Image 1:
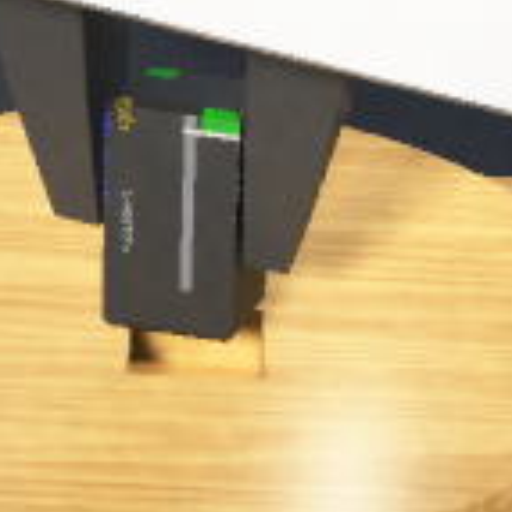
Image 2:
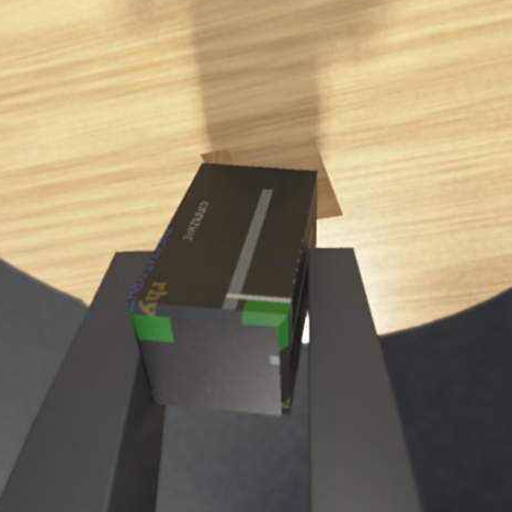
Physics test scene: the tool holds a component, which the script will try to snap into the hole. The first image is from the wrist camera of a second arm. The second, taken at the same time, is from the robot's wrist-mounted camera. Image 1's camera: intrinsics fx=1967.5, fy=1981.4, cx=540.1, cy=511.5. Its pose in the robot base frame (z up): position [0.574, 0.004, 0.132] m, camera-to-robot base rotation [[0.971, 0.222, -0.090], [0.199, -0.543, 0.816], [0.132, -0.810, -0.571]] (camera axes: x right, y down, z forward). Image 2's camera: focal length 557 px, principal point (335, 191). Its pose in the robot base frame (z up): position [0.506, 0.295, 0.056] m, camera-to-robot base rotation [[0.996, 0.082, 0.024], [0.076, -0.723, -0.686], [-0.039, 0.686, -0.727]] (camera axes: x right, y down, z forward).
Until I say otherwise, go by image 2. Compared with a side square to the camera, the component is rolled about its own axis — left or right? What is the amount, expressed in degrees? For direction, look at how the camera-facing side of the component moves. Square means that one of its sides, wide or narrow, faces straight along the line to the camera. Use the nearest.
left, 17°

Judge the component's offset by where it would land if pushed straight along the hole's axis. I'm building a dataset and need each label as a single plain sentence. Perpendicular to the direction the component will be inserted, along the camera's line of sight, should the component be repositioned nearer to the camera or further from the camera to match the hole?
It should be repositioned nearer to the camera.

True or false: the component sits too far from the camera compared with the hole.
True

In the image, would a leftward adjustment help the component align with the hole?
No

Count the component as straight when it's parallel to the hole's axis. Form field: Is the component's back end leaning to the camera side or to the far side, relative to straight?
The back end leans 8° to the camera side.

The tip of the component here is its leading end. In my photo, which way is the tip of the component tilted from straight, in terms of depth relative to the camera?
Away from the camera

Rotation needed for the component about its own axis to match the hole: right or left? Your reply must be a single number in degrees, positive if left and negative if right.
+17
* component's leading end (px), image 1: (185, 314)
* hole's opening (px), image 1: (197, 340)
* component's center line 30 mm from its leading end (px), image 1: (192, 98)
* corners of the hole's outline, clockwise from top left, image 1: (130, 303), (262, 309), (266, 378), (127, 373)
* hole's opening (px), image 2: (274, 186)
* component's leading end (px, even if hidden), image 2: (263, 210)
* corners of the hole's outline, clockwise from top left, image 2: (199, 154), (311, 131), (343, 215), (243, 231)
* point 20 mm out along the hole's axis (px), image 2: (257, 282)
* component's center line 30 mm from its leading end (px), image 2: (214, 359)
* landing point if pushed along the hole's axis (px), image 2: (266, 191)
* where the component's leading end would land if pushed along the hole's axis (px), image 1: (184, 342)
